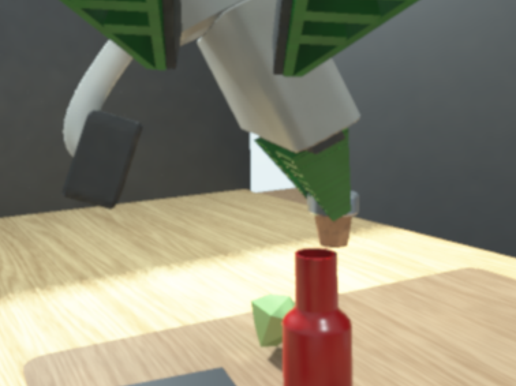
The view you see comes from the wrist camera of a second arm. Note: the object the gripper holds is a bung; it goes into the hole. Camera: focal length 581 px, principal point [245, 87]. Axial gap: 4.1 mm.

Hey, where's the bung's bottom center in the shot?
[333, 244]

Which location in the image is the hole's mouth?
[315, 253]

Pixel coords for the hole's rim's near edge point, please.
[315, 258]

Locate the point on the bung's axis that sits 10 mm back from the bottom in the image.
[333, 224]

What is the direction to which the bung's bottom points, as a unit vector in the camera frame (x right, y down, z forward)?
[0.01, 1.00, -0.01]

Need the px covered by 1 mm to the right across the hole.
2.0

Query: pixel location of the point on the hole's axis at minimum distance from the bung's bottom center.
[315, 245]

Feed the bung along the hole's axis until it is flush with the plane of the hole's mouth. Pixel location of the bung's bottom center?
[333, 252]

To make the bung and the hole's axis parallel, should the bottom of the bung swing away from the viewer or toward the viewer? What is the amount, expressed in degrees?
0°

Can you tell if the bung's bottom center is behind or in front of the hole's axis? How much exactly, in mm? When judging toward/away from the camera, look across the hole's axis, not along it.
Hard to tell from this view: somewhere between 4 mm in front and 7 mm behind. I'd look again from closer, or from another side.

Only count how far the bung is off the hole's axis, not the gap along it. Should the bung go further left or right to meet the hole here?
left

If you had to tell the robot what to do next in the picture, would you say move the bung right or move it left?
I'd say move it left.
